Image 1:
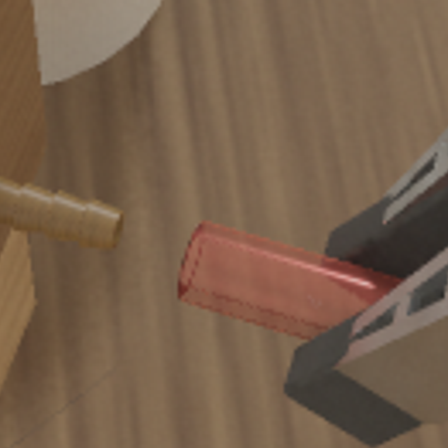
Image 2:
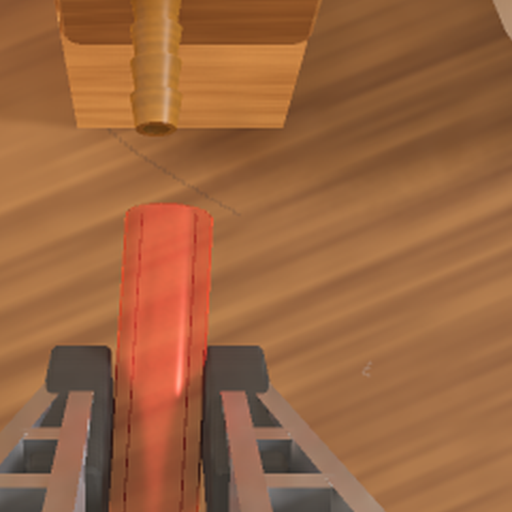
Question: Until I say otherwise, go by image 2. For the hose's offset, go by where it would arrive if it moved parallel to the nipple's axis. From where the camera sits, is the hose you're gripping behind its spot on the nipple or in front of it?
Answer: Behind
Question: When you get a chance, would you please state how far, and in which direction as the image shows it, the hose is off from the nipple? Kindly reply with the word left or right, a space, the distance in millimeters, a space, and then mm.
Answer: right 1.5 mm
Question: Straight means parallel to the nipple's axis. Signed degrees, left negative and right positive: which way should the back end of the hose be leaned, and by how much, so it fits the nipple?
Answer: +3°
